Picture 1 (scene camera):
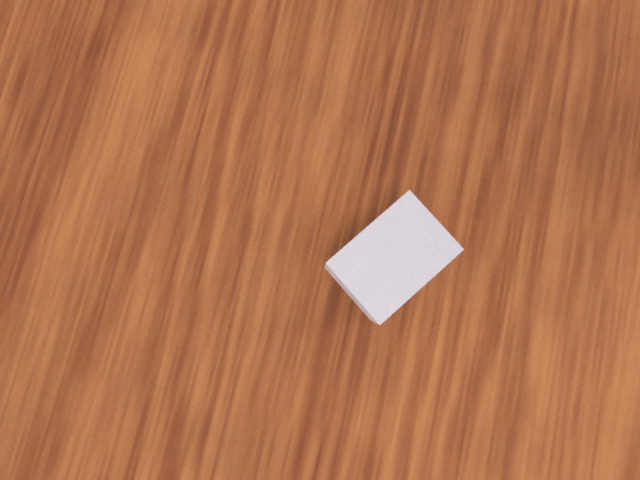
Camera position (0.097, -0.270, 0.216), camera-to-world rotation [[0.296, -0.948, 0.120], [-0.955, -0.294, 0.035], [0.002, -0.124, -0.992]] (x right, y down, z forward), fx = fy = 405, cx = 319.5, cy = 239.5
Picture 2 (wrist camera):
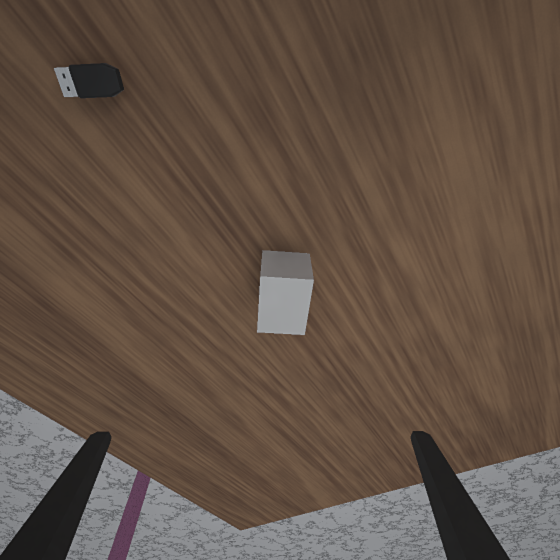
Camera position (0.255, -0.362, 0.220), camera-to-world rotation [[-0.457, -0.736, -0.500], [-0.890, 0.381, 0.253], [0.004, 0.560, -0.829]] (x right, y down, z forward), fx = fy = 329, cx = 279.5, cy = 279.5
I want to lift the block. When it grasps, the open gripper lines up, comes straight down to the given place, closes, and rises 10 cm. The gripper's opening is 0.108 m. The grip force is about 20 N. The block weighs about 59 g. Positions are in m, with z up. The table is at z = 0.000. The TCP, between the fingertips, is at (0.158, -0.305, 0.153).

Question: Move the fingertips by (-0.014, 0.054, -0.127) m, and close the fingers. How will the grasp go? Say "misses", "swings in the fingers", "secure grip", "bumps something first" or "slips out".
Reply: bumps something first

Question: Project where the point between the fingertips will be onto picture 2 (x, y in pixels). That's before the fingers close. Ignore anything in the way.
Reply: (214, 299)
